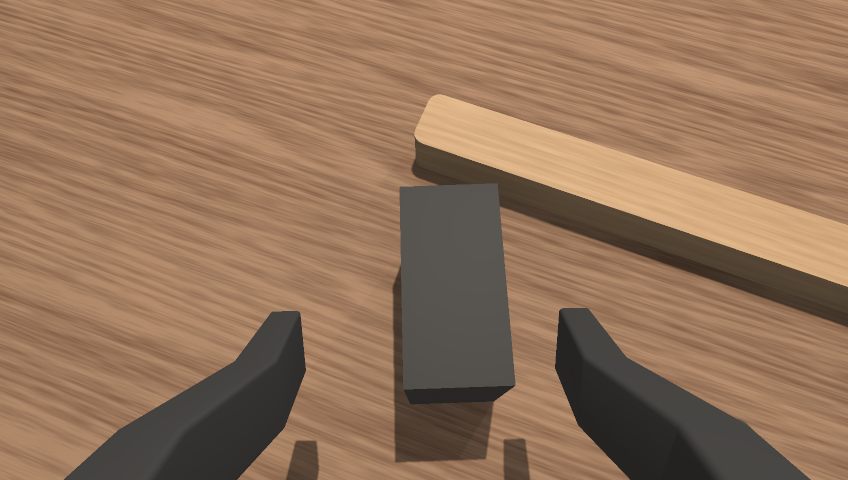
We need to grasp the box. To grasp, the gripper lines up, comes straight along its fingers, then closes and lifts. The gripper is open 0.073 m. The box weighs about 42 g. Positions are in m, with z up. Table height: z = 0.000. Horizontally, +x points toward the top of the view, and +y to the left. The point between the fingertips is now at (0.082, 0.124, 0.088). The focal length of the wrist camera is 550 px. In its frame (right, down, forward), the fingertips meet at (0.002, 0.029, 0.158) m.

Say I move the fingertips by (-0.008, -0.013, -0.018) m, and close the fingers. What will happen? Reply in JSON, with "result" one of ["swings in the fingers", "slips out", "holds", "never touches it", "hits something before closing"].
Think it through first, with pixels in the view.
Open fingertips: (354, 378) and (588, 376)
Their height above the table: 0.071 m
Way in: clear.
Between the pads: nothing. They close 0.002 m short of it.
Answer: {"result": "never touches it"}

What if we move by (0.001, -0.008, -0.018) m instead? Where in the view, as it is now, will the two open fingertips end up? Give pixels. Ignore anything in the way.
(342, 348) and (570, 345)

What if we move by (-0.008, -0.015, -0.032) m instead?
(367, 382) and (584, 380)

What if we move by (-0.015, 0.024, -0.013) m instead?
(228, 400) and (471, 397)
